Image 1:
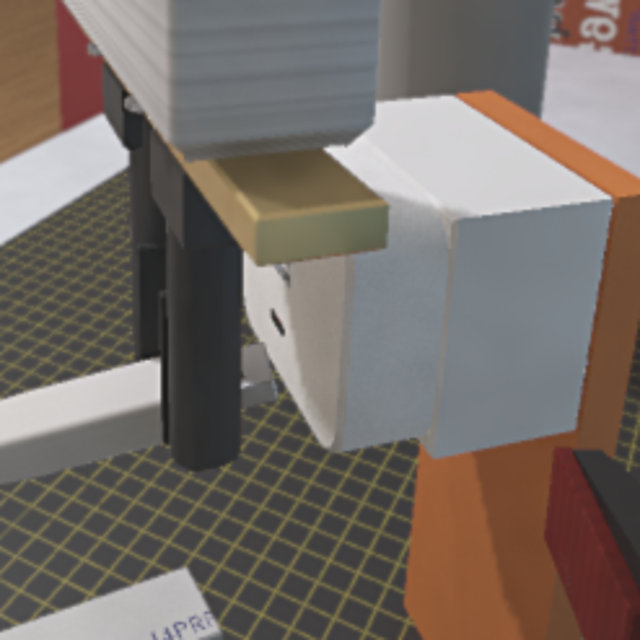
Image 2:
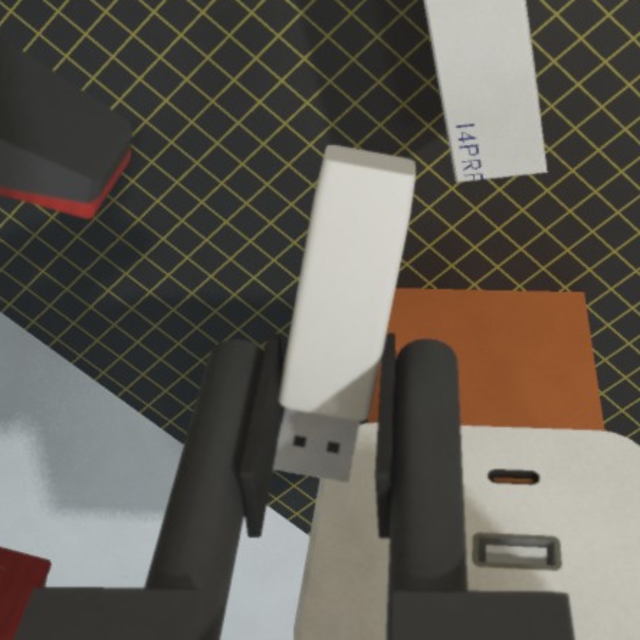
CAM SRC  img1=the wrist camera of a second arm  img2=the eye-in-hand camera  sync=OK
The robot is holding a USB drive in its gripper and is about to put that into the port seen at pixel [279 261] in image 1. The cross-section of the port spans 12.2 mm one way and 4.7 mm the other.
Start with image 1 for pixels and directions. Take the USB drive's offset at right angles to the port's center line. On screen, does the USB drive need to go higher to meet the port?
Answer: Yes
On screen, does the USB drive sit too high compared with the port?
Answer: No
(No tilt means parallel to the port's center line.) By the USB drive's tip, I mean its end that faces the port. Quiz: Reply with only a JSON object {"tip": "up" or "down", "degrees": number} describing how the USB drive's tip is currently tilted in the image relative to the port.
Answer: {"tip": "up", "degrees": 6}
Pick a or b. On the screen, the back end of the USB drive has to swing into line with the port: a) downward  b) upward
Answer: b
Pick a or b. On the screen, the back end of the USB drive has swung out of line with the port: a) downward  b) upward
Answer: a
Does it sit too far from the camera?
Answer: No.
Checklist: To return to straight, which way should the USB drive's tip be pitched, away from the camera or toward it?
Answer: The tip should be pitched 18° away from the camera.
